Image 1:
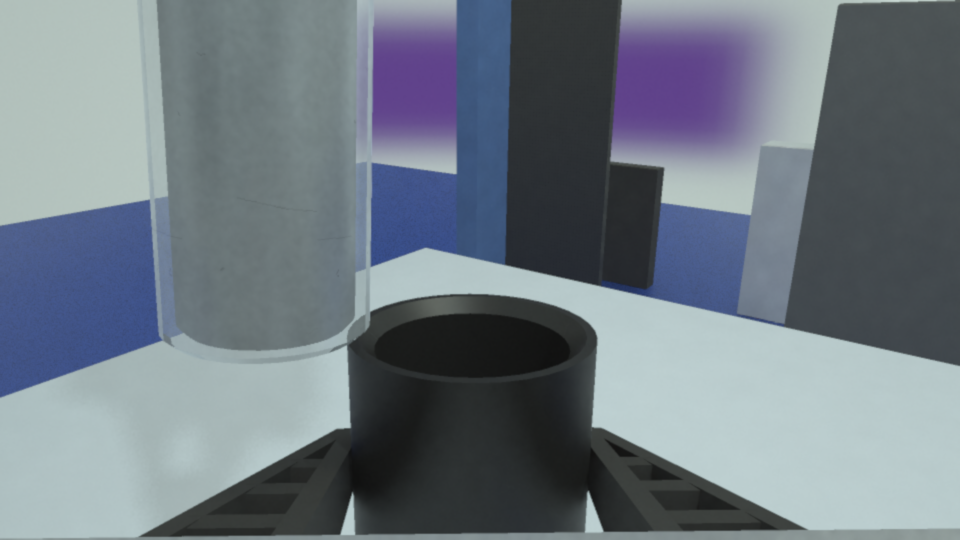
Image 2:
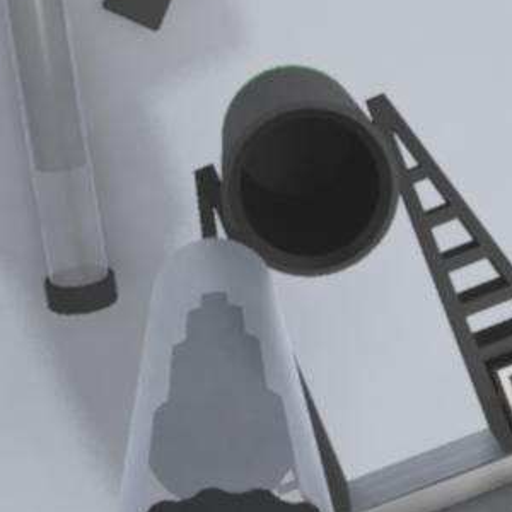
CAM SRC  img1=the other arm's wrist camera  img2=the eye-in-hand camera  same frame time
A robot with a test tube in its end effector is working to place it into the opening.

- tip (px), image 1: (269, 330)
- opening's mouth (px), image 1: (472, 330)
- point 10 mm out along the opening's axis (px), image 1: (473, 255)
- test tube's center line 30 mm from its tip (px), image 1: (262, 47)
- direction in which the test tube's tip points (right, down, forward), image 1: [-0.05, 0.97, 0.23]
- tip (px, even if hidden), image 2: (214, 297)
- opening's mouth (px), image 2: (310, 190)
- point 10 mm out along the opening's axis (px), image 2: (314, 203)
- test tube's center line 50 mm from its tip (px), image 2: (218, 390)
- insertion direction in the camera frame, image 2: [-0.04, -0.32, 0.95]
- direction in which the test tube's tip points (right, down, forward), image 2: [-0.06, -0.28, 0.96]
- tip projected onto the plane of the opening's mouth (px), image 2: (214, 290)
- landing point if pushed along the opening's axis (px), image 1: (271, 362)
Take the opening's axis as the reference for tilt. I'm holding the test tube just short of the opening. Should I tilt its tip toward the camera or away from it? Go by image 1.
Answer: Away from the camera.
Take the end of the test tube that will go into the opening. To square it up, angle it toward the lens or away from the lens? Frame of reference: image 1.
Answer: Away from the lens
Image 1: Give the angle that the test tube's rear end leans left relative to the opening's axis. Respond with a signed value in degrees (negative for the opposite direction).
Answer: -2
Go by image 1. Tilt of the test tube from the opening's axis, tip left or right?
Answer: left
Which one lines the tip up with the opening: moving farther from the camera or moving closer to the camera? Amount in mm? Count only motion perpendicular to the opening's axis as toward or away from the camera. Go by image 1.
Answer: farther, 7.6 mm
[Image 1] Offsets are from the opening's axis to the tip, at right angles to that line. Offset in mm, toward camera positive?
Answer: 7.6 mm
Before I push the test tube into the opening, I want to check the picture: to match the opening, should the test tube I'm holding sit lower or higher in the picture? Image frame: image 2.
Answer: higher
